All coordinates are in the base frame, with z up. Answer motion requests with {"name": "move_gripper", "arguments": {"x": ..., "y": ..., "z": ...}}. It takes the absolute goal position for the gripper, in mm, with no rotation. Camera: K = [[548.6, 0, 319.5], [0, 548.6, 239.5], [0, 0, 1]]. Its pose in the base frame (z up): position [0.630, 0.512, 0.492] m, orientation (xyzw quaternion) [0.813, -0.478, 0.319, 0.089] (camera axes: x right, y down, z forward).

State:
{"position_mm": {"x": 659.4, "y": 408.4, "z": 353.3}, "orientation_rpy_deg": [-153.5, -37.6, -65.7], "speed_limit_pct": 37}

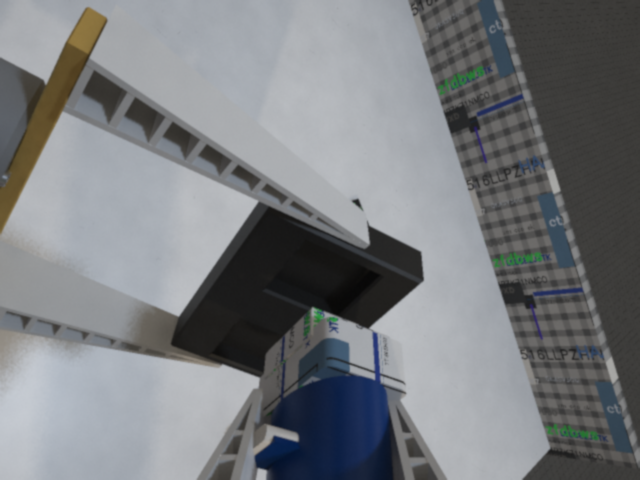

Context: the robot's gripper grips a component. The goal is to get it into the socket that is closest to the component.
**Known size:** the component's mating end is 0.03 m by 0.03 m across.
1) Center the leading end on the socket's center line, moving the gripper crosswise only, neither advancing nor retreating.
{"name": "move_gripper", "arguments": {"x": 657.8, "y": 409.6, "z": 349.7}}
